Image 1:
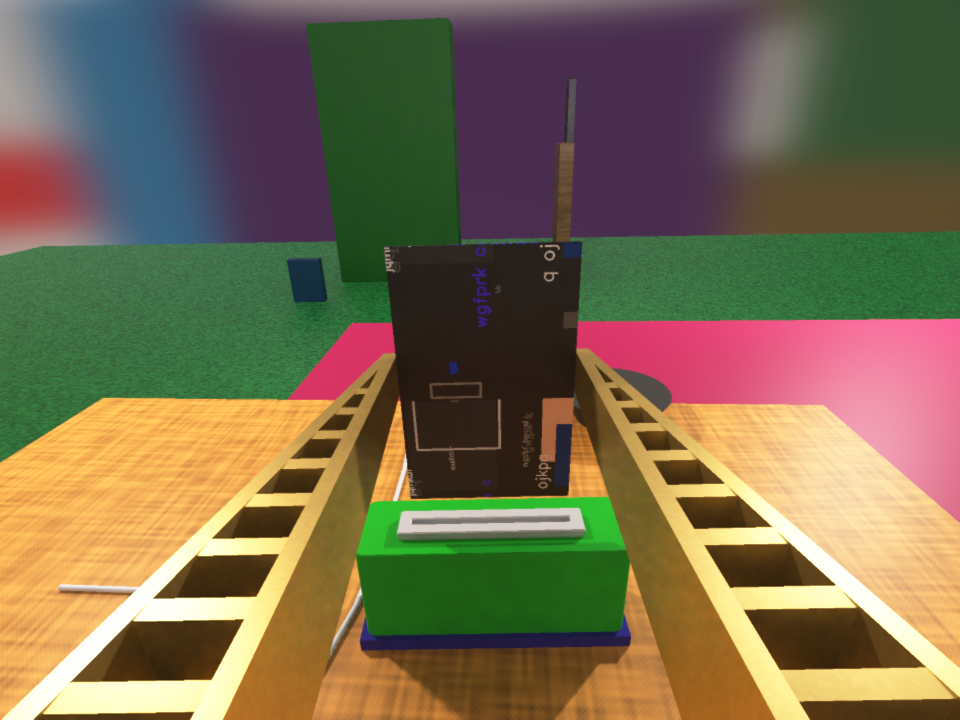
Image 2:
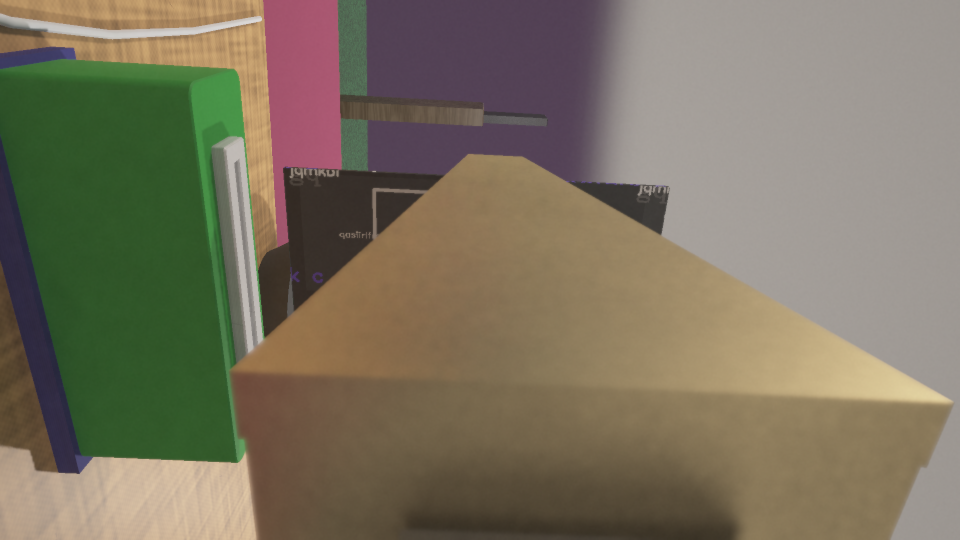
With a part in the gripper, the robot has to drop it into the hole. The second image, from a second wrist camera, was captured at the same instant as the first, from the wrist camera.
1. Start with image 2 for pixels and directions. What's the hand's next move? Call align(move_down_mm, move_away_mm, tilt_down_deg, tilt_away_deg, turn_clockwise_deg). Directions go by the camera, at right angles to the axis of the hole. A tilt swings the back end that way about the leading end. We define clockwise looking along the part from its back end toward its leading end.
align(0.2, 0.4, 0, 0, 0)

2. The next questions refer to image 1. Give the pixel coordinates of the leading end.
[489, 496]

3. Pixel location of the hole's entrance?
[490, 519]

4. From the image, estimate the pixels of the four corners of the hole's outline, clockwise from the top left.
[412, 518], [569, 515], [570, 520], [411, 523]

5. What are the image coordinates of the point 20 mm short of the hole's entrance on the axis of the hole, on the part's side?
[489, 473]

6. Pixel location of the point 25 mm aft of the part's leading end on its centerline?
[487, 434]

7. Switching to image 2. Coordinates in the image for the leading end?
[291, 278]

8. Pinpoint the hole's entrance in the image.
[248, 276]

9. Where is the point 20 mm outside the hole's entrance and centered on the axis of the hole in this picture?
[332, 280]

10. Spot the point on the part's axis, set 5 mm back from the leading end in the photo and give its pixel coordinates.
[312, 279]

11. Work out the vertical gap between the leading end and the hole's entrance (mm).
10.2

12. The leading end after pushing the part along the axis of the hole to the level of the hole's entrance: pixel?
[248, 275]

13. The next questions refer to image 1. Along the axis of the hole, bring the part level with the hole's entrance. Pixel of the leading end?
[489, 520]
